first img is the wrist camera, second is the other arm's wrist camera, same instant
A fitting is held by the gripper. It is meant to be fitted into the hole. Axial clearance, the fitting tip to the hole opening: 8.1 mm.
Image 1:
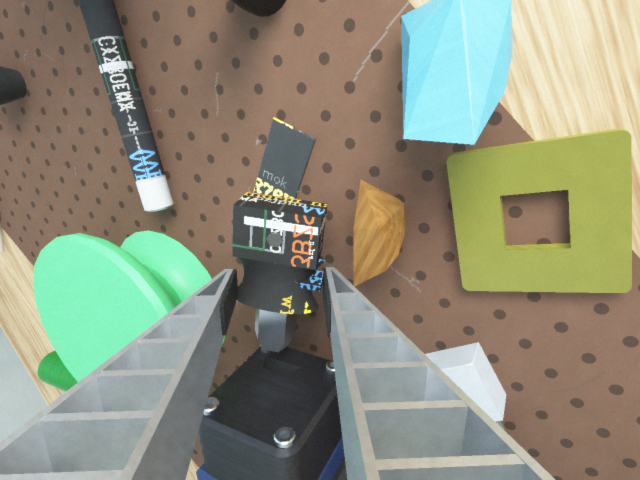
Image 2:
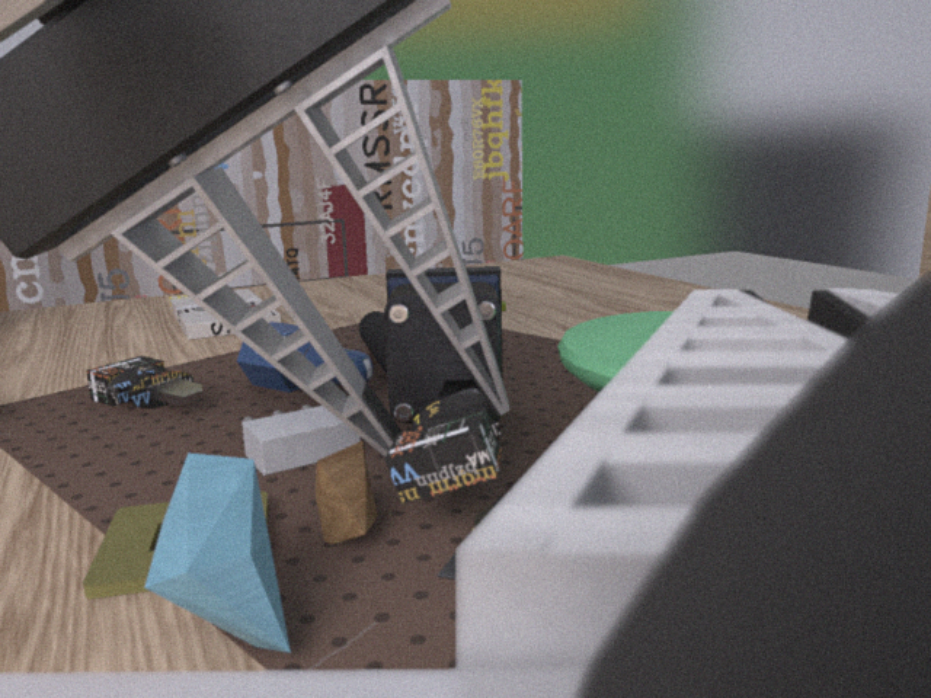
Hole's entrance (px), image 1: (278, 366)
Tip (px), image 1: (272, 348)
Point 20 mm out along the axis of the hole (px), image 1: (274, 322)
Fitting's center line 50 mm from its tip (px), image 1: (280, 228)
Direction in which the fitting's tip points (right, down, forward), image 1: [-0.10, 0.91, 0.41]
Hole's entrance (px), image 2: (459, 388)
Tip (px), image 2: (465, 394)
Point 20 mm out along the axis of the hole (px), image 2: (460, 406)
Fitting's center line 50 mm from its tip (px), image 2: (444, 455)
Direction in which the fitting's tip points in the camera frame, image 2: [0.14, -0.29, 0.95]
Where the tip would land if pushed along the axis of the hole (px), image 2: (465, 387)
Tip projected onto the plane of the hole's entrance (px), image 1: (273, 365)
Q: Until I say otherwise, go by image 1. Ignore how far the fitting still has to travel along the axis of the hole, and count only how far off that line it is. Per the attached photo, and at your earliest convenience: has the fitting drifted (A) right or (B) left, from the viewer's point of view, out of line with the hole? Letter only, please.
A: B
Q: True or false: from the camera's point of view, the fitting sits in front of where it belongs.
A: False
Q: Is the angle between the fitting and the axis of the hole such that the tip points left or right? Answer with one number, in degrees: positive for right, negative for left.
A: -7
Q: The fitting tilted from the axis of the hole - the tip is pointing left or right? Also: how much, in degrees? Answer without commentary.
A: Left, 7°
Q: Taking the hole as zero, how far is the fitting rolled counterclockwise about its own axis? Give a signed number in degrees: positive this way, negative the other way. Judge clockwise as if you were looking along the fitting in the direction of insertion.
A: 19
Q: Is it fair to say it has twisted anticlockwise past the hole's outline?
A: Yes
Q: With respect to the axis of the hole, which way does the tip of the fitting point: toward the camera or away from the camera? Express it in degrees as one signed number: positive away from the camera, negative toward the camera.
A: 3
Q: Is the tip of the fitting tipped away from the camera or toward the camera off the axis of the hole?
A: Away
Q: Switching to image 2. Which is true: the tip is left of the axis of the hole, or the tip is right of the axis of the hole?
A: Right
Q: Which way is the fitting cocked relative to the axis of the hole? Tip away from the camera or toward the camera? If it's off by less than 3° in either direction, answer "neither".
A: neither
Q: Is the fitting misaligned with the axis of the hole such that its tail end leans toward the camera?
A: No
